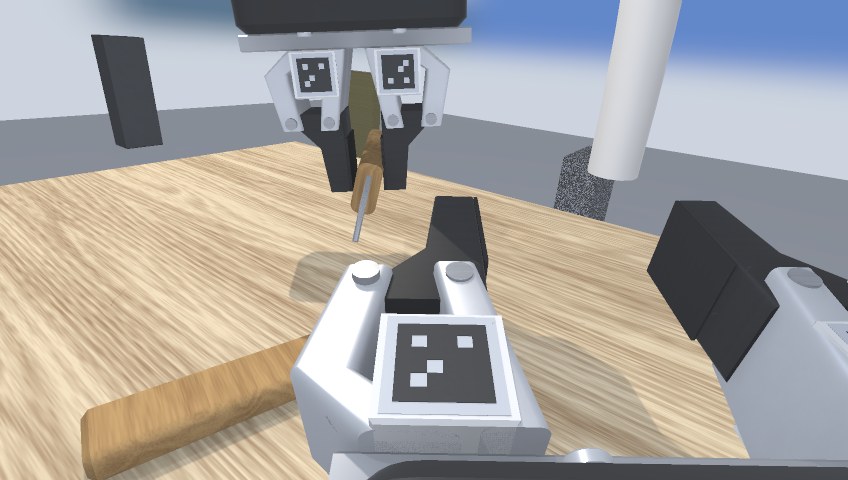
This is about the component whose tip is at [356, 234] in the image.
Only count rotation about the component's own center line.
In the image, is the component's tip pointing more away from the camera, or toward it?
Toward
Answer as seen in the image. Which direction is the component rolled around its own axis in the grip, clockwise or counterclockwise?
Clockwise
